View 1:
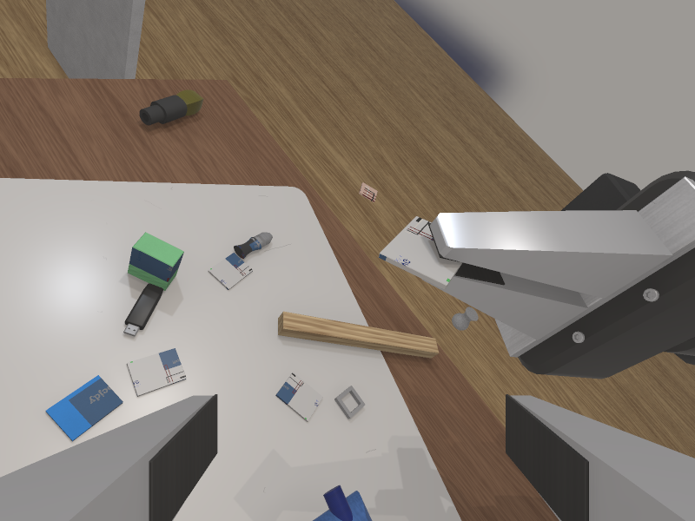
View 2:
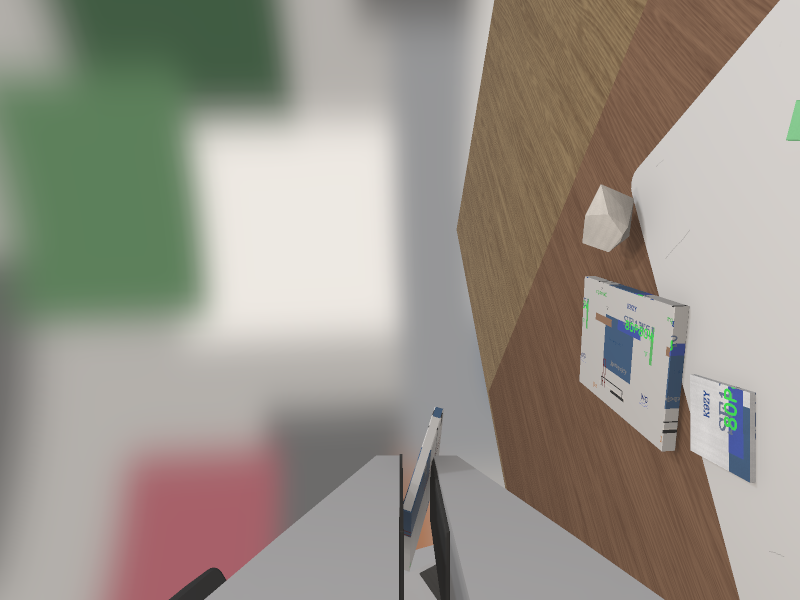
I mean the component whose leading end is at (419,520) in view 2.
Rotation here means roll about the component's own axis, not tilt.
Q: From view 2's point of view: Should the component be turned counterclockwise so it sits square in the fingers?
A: Yes
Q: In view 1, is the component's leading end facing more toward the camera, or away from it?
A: Toward
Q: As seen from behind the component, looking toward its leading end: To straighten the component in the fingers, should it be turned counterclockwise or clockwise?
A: Counterclockwise
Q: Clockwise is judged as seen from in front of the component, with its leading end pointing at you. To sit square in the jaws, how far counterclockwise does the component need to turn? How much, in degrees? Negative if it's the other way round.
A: -18
